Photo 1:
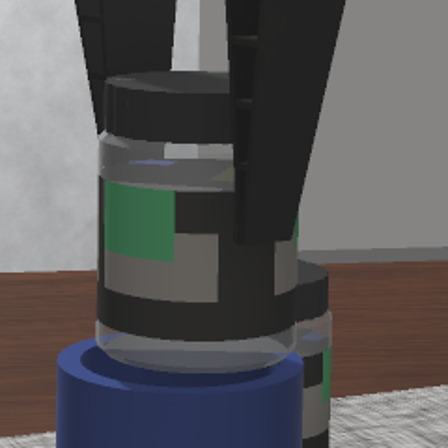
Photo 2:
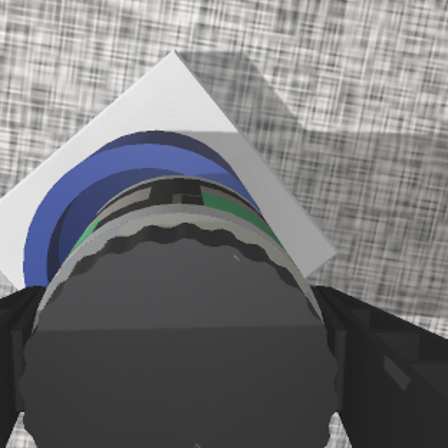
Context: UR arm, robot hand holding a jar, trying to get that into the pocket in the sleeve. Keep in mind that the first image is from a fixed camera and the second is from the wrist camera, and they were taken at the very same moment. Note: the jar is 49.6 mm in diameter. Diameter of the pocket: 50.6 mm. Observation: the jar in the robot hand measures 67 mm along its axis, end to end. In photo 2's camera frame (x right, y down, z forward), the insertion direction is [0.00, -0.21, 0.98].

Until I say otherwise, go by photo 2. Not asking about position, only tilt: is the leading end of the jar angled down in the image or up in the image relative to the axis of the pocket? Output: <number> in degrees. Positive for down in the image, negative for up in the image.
0
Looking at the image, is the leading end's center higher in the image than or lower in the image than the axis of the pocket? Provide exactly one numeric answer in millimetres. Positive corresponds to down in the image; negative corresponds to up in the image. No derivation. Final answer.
0
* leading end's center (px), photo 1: (195, 349)
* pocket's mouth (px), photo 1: (180, 359)
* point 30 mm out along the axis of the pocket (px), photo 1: (181, 242)
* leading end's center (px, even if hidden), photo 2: (178, 276)
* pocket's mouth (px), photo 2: (148, 270)
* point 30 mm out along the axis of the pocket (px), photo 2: (142, 307)
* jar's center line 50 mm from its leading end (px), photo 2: (178, 352)
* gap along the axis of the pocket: 4 mm
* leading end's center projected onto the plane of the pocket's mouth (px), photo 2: (178, 271)
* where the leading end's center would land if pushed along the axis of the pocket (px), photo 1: (195, 366)
